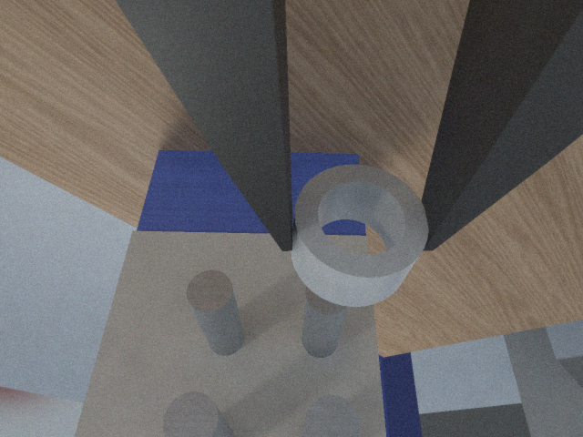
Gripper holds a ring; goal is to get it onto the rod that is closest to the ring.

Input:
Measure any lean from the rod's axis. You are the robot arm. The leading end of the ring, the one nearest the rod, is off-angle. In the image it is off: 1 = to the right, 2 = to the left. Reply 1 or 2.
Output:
2
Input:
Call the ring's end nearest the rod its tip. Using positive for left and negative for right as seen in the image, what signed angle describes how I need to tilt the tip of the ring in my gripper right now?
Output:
-3°
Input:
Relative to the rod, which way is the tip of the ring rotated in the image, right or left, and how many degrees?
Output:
Left, 3 degrees
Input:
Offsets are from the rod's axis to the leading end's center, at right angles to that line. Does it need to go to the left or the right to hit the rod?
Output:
left
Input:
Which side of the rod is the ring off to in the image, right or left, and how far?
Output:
Right, 4.0 mm
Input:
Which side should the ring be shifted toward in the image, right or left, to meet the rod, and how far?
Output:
Left, 4.0 mm
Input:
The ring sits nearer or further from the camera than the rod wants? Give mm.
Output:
Nearer, 0.8 mm.
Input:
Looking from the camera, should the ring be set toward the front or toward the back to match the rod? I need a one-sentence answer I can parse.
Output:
It should be set toward the back.
